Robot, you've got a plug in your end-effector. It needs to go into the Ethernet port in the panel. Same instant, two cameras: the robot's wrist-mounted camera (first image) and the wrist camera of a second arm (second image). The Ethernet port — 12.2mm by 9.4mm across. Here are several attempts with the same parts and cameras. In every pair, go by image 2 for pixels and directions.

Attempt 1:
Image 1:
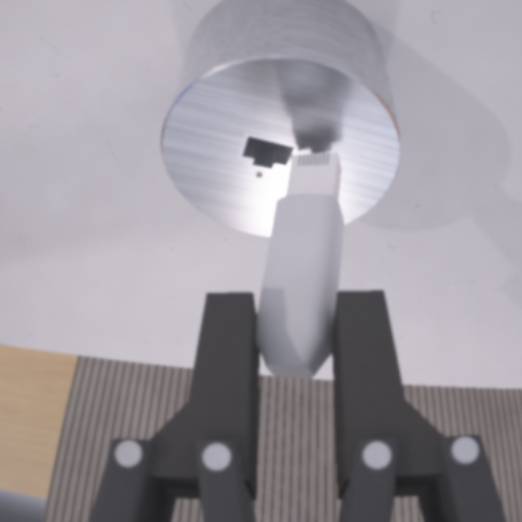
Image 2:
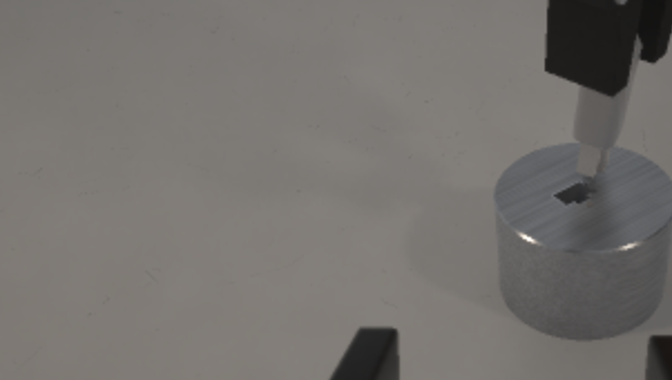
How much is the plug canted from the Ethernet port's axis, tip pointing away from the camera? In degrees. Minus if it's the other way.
10.2
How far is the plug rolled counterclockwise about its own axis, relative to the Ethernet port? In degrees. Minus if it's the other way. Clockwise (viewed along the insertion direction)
29.2
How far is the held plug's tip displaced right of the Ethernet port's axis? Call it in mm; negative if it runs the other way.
5.5
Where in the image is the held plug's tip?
(590, 164)
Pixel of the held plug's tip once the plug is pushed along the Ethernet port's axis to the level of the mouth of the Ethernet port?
(590, 174)

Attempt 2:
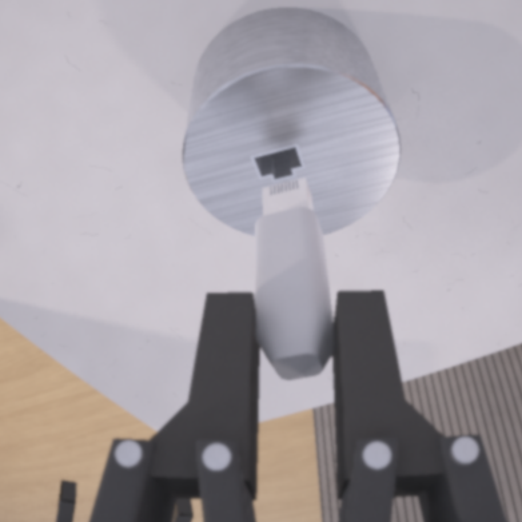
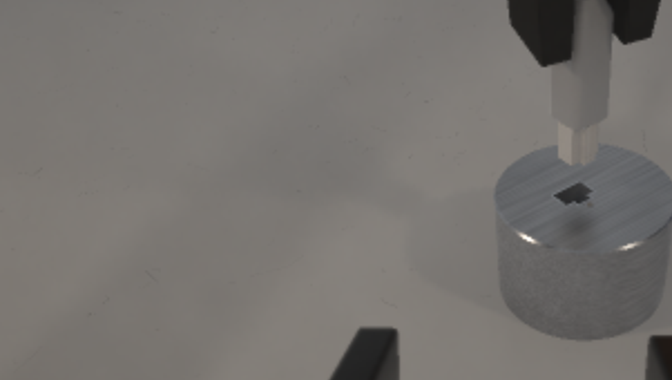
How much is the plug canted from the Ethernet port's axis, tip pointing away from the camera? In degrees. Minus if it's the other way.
0.7
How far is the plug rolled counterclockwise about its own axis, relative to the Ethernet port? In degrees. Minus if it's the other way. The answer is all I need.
0.2
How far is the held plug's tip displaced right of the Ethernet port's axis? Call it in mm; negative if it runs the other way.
1.2
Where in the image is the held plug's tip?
(578, 155)
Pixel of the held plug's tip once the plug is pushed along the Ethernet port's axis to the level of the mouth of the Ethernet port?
(576, 190)

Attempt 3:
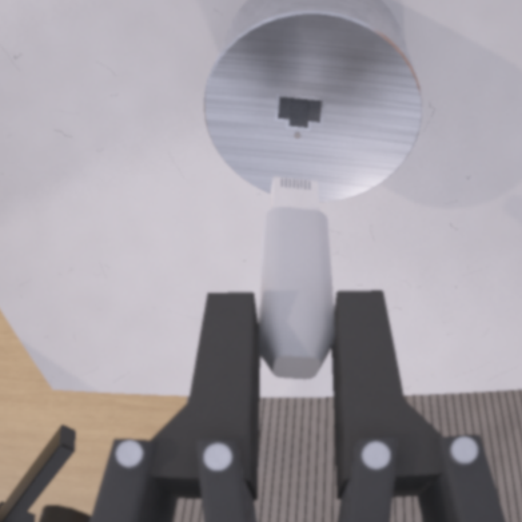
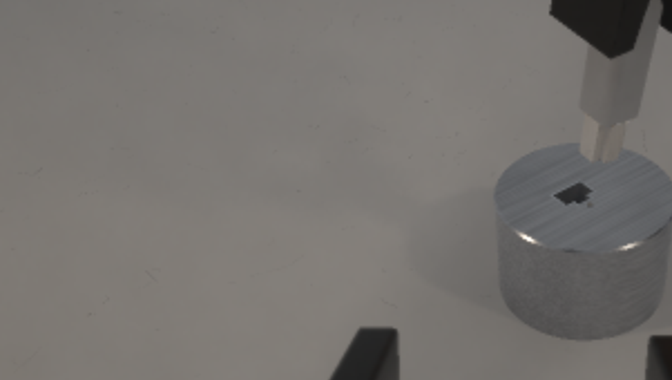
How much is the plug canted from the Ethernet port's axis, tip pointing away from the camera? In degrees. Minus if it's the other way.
0.9
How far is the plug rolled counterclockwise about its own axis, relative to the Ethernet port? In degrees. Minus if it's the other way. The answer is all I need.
-3.7
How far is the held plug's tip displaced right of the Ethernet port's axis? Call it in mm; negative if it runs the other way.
8.0
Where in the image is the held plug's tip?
(599, 152)
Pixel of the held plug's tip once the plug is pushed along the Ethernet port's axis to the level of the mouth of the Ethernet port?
(596, 208)

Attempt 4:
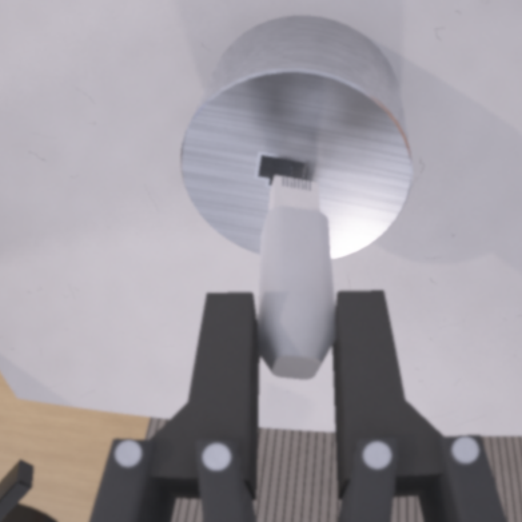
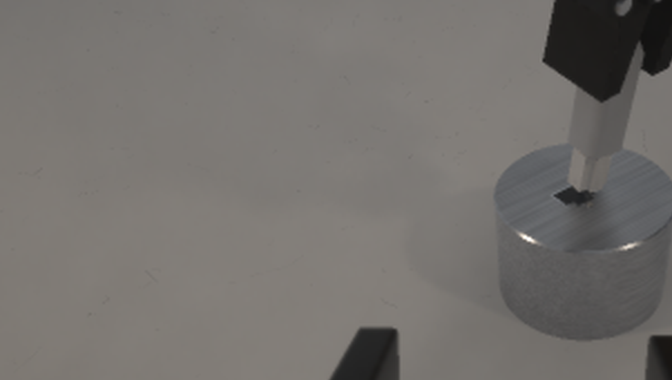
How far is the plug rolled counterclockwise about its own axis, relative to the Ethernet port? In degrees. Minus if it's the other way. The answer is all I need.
-3.7
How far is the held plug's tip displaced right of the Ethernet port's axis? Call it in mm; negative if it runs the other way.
4.4
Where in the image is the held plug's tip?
(586, 182)
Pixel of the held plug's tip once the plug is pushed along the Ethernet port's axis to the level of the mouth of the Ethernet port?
(586, 192)

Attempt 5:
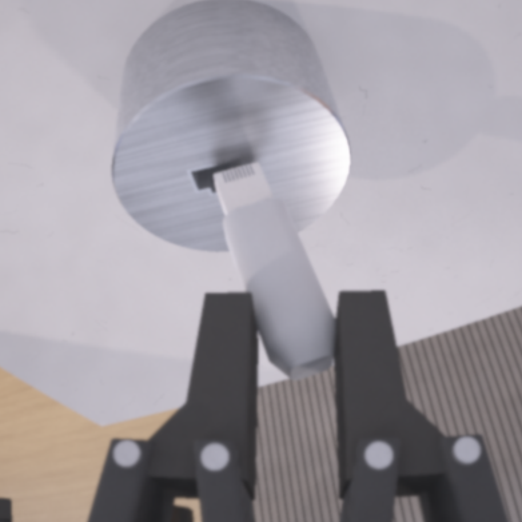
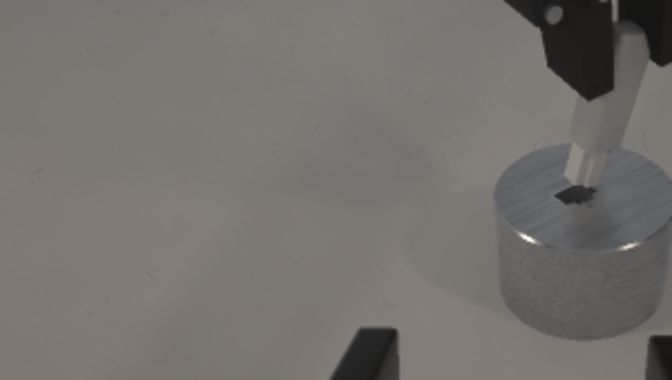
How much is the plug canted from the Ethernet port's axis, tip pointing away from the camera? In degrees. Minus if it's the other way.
-1.7
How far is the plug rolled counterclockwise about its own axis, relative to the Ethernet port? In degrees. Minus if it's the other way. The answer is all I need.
-6.9
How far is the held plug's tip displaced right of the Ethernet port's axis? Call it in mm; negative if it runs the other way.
3.0
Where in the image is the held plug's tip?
(582, 178)
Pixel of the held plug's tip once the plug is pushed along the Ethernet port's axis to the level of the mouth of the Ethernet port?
(582, 185)
